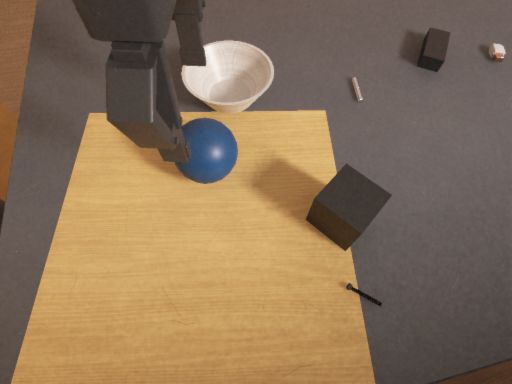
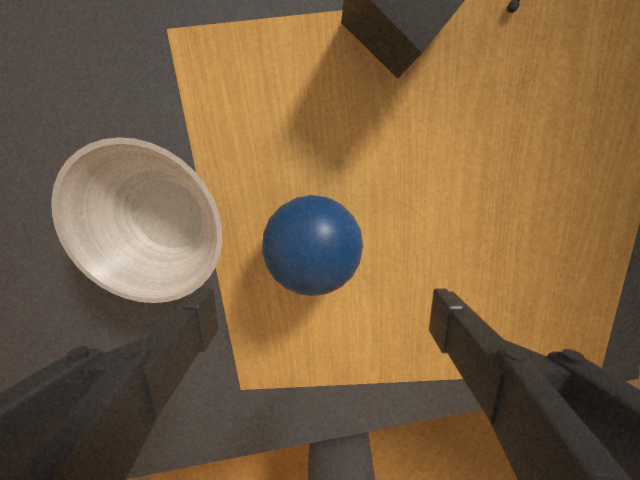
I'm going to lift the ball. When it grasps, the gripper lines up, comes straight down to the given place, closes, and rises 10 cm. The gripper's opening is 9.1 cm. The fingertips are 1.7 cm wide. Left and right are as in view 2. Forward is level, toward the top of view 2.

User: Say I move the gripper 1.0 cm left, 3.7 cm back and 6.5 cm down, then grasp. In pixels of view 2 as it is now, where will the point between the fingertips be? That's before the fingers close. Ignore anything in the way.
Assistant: (309, 307)

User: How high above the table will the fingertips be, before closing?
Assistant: 4.1 cm

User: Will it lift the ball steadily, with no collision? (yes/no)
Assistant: no

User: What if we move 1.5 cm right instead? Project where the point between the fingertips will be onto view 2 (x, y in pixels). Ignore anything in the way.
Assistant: (358, 310)

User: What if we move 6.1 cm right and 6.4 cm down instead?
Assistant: (419, 257)

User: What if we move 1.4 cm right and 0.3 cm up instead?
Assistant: (357, 314)
